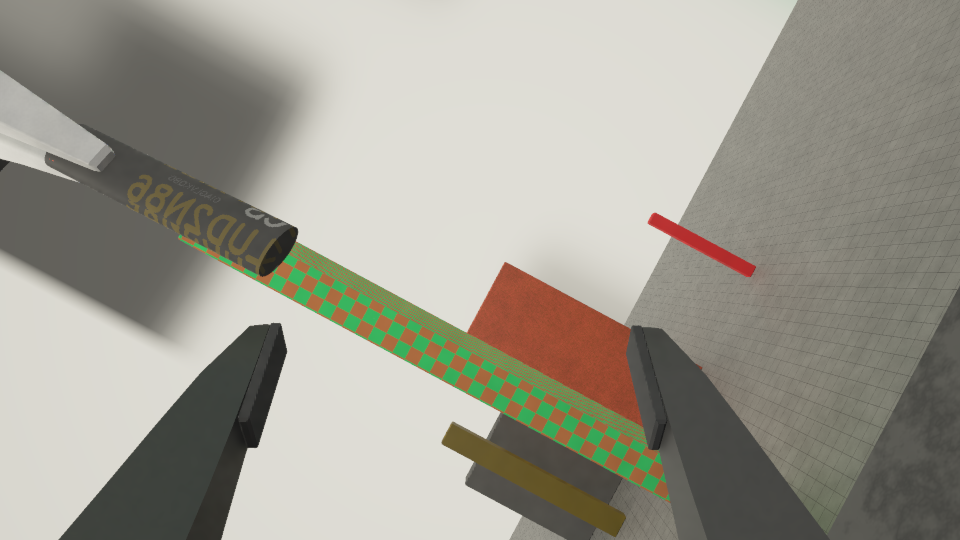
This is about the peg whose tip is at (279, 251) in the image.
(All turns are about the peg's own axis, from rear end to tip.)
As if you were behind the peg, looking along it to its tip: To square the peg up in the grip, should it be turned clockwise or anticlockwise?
Clockwise
